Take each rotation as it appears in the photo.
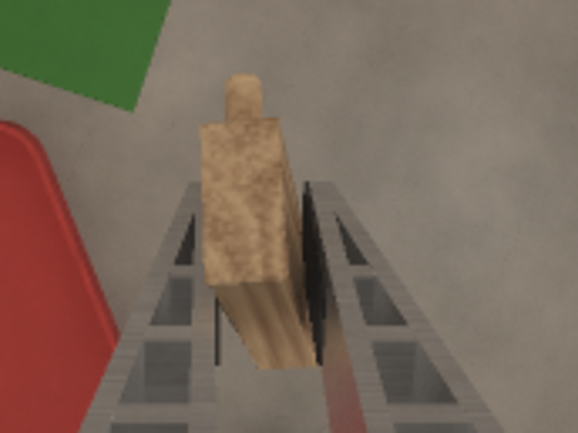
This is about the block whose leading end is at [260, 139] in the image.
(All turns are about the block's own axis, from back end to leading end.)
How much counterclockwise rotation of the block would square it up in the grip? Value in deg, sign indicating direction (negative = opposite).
-10
